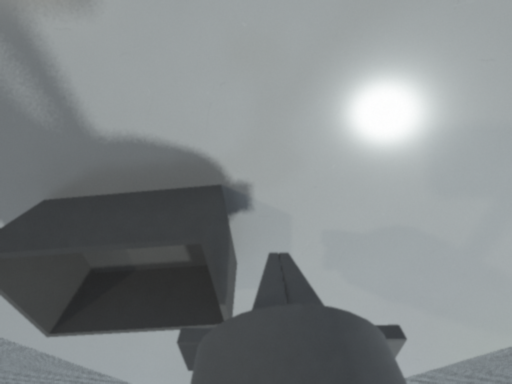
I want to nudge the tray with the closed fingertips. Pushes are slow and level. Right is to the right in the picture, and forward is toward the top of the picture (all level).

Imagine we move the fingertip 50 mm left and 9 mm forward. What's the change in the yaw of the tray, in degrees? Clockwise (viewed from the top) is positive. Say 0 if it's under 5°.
-7
